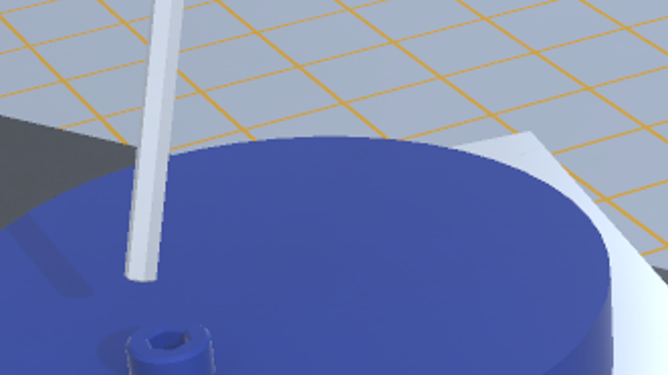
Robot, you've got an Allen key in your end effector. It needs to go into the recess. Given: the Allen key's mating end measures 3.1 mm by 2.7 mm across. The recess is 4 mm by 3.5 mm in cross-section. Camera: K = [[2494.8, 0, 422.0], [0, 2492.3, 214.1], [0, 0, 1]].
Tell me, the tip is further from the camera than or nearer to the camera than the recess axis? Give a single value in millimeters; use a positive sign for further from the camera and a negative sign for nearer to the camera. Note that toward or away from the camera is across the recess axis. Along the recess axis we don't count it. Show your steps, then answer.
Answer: Tip at (140, 279), recess at (168, 338)
Gap along the axis ≈ 3.6 mm
Pushed straight in, it lands at (144, 311)
Its miss has a component of 29.4 px further from the camera
Scale that way ≈ 5.14 px/mm
Offset = 29.4 / 5.14 = 5.7 mm
Answer: 5.7
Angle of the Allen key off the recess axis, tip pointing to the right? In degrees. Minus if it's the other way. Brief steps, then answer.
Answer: Tip at (140, 279)
20 mm back along its center line: (160, 70)
If it were straight, that would be at (114, 87)
The difference has a component of 48.0 px to the right
At about 10.89 px/mm, that's 48.0 / 10.89 = 4.4 mm
Its rear end leans asin(4.4 / 20) = 13° that way, so its tip points to the left
Answer: -13
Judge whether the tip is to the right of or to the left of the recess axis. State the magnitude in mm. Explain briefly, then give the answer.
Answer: Tip at (140, 279), recess at (168, 338)
Gap along the axis ≈ 3.6 mm
Pushed straight in, it lands at (144, 311)
Its miss has a component of 20.0 px to the left
Scale that way ≈ 10.65 px/mm
Offset = 20.0 / 10.65 = 1.9 mm
Answer: 1.9 mm left
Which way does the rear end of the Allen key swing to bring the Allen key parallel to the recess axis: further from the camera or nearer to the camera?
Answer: Nearer
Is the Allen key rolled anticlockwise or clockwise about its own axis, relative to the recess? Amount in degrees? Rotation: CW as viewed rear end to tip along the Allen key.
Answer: Hard to tell from this view: somewhere between 10 degrees clockwise and 19 degrees anticlockwise. I'd look again from closer, or from another side.
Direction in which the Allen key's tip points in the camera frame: [-0.11, 0.98, 0.16]
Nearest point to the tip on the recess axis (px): (163, 305)
